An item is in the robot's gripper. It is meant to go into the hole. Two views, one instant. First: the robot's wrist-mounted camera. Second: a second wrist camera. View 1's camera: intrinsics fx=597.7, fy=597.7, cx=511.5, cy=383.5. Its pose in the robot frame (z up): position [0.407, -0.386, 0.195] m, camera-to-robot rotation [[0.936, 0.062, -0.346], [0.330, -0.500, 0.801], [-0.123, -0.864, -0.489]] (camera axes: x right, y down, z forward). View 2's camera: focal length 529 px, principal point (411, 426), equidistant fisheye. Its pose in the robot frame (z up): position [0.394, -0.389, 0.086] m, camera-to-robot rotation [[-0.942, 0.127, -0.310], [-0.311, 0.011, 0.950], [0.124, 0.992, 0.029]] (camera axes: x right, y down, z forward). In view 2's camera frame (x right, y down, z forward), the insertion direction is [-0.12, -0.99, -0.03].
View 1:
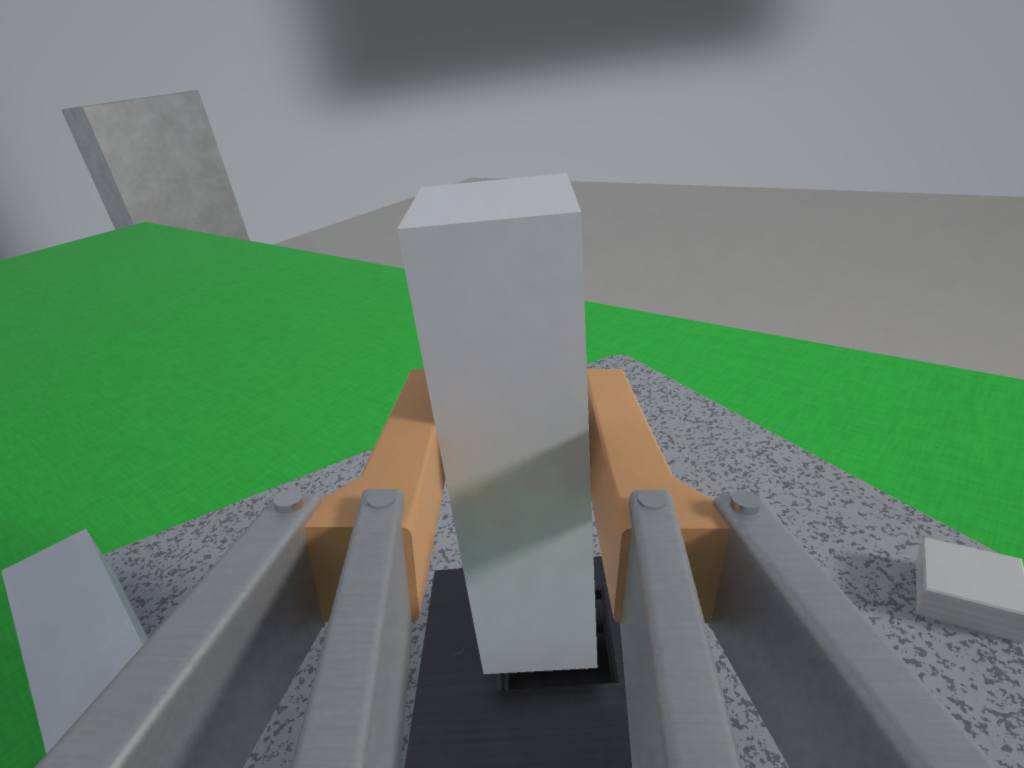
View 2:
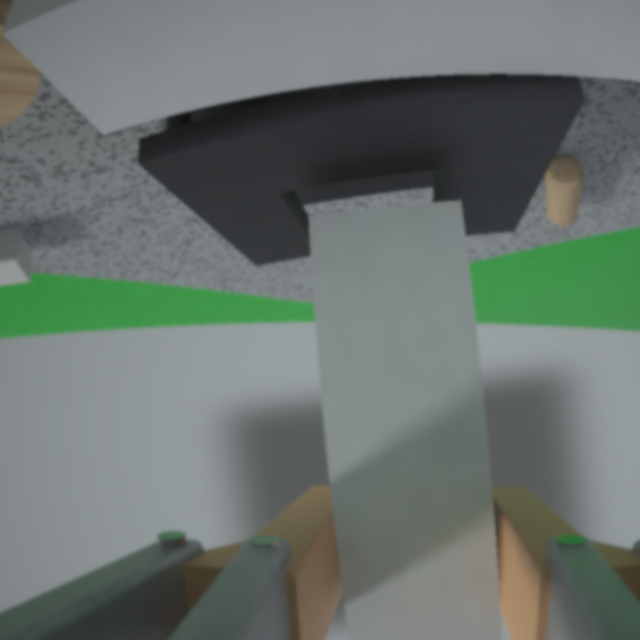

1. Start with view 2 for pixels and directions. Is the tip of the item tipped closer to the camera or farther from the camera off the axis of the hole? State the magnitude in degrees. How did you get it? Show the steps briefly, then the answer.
If it were straight, the item would be seen about 71° from end-on
It's seen about 69° from end-on
Its rear end leans 71 - 69 = 2° closer to the camera, so its tip points farther from the camera
=> 2° farther
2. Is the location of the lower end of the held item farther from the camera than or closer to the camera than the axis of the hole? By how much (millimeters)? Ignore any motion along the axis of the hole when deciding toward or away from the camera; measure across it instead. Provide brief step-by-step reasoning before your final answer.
View 2: tip at (388, 233), hole at (368, 209)
View 1: tip at (538, 622), hole at (553, 634)
Let g be the gap along the axis, d the offset away from view 2's camera, and s the offset to the right in view 2
s ≈ 4.1 mm
In view 2 it looks 6.3 mm out along the axis: 0.93 g + 0.38 d - 0.01 s = 6.3
In view 1 it looks 3.9 mm out along the axis: 0.61 g + 0.79 d + 0.07 s = 3.9
Solving: g = 7.2 mm, d = -1.0 mm
=> 1.0 mm closer
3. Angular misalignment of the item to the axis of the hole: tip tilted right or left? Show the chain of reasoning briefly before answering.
Tip at (388, 233)
50 mm back along its center line: (409, 446)
If it were straight, that would be at (415, 445)
The difference has a component of 6.6 px left
At about 4.43 px/mm, that's 6.6 / 4.43 = 1.5 mm
Its rear end leans asin(1.5 / 50) = 2° that way, so its tip points right
=> Right
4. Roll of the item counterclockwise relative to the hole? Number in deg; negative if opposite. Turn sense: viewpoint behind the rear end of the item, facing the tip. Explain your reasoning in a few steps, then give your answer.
Across its tip, its midline runs from (322, 241) to (456, 227)
Matched to the hole, that would run from (322, 241) to (456, 227)
So it's rolled about 0°
=> 0
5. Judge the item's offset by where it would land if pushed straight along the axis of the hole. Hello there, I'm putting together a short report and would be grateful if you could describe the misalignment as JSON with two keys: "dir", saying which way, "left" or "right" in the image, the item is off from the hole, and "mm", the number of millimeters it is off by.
{"dir": "right", "mm": 4.1}
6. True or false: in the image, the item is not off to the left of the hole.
True
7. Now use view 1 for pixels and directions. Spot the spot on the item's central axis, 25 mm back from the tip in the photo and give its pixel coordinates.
(531, 563)
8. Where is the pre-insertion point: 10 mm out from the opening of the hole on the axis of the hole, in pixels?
(550, 612)
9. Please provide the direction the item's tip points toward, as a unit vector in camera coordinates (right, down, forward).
[0.09, 0.86, 0.51]
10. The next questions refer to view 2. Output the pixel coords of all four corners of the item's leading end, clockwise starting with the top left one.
(308, 216), (460, 200), (452, 248), (332, 260)
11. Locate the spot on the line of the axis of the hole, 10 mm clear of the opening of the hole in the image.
(372, 247)
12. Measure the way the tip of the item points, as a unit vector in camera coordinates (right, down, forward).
[-0.09, -1.00, -0.01]
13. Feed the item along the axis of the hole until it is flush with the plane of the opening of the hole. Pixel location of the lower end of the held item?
(385, 205)
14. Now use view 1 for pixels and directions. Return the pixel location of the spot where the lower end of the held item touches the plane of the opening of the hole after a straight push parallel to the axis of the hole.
(540, 638)
